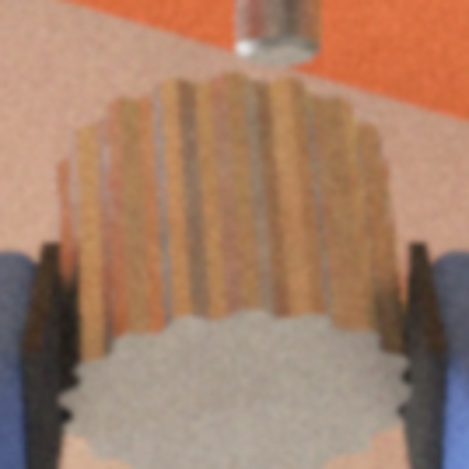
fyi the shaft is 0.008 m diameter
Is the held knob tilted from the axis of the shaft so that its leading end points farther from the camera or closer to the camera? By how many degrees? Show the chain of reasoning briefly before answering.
If it were straight, the held knob would be seen about 77° from end-on
It's seen about 54° from end-on
Its tail end leans 77 - 54 = 23° closer to the camera, so its leading end points farther from the camera
Answer: 23 degrees farther
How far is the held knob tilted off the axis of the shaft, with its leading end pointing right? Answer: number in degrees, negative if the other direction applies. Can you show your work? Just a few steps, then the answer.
Leading end at [221, 175]
20 mm back along its center line: [235, 363]
If it were straight, that would be at [223, 392]
The difference has a component of 13.3 px right
At about 11.37 px/mm, that's 13.3 / 11.37 = 1.2 mm
Its tail end leans asin(1.2 / 20) = 3° that way, so its leading end points left
Answer: -3
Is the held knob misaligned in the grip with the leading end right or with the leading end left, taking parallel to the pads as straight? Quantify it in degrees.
4 degrees left
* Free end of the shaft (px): [279, 56]
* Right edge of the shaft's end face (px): [313, 56]
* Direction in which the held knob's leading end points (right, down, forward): [-0.06, -0.83, 0.55]
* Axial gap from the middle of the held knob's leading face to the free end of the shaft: 11.1 mm
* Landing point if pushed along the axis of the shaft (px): [220, 58]
